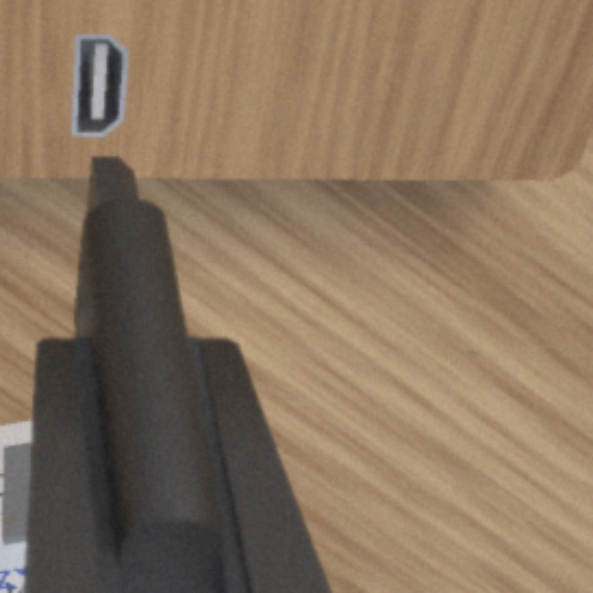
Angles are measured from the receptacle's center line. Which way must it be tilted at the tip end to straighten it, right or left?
right
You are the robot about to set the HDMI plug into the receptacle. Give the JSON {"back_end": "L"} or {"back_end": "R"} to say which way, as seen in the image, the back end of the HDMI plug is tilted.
{"back_end": "R"}
